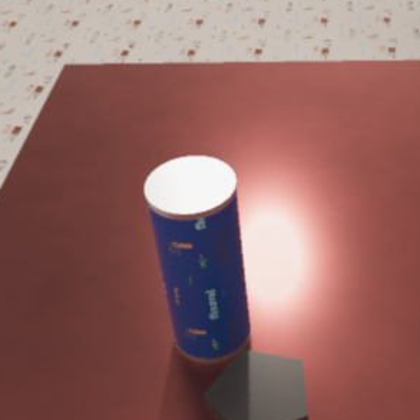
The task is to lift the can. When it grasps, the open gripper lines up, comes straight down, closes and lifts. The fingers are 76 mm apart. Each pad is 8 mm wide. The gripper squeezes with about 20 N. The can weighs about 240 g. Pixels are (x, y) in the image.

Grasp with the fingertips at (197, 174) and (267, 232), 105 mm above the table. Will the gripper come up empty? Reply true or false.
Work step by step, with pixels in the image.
Way in: clear.
The fingers overlap it by 29 mm from their tips.
They meet a corner or a slope.
That's too steep for friction to hold.
Answer: true
